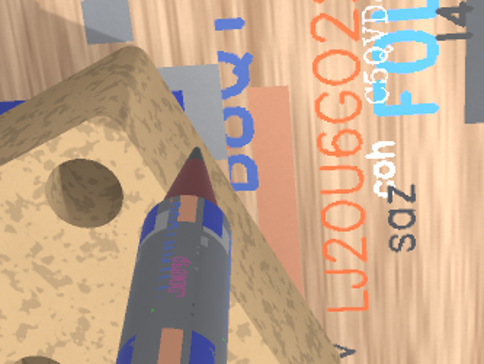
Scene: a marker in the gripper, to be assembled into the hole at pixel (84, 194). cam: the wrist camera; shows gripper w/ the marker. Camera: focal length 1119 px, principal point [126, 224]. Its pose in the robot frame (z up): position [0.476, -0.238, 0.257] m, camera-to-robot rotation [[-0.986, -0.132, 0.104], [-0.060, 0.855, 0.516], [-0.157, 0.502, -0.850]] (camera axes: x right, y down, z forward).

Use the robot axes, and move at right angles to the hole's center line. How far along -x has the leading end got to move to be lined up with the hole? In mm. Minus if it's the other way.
-24.1
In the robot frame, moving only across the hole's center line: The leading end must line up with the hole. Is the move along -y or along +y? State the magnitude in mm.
+y, 14.5 mm
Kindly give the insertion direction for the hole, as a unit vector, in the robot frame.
[0.00, 0.00, -1.00]
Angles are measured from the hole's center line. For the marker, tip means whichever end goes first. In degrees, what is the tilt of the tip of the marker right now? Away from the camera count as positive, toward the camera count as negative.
+3.4°
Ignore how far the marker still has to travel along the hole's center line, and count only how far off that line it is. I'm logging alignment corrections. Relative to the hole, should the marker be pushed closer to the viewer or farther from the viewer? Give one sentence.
It should be pushed farther from the viewer.
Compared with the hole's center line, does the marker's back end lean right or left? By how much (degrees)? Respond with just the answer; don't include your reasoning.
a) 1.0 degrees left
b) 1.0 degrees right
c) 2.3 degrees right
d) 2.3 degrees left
c
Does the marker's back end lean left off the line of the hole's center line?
no
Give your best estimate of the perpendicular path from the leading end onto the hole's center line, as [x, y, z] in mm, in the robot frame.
[24.1, 14.5, 0.0]
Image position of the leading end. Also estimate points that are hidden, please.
[196, 150]
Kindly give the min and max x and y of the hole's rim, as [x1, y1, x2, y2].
[45, 158, 123, 228]
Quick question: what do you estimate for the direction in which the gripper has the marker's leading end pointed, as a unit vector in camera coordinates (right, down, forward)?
[0.10, -0.47, 0.88]
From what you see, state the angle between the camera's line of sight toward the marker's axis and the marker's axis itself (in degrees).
24.2 degrees
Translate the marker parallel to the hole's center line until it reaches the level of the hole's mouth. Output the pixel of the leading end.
[196, 150]
